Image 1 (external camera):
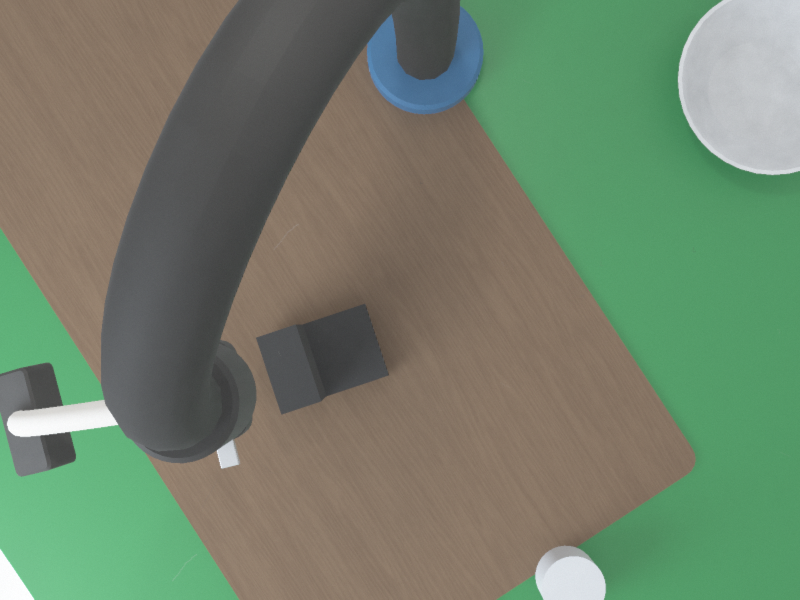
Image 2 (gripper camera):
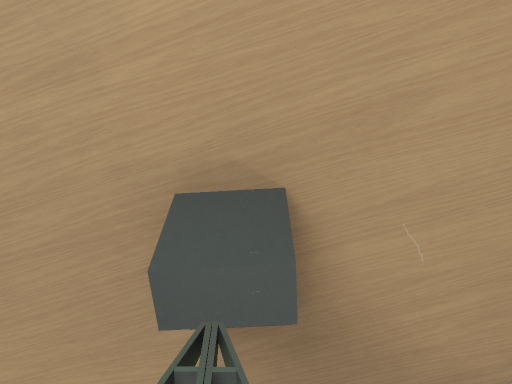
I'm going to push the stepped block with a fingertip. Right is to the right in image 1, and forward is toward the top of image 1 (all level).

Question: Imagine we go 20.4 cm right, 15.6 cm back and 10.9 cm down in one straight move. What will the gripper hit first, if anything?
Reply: Nothing
